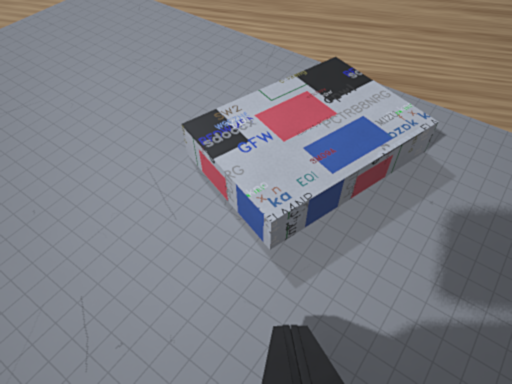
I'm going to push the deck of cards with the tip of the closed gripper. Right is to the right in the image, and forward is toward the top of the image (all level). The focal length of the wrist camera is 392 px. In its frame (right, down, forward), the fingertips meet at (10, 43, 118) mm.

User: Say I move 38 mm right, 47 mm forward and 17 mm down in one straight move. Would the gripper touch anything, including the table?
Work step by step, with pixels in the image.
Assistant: Path of the gripper's tip: (289, 334) to (374, 235)
Height above the table: 13 mm to -4 mm
After 42 mm, a finger hits the table at (353, 269).
Answer: Yes

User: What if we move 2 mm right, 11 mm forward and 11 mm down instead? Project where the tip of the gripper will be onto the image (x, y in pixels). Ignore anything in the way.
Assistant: (292, 315)

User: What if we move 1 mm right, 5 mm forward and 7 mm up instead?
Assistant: (293, 310)
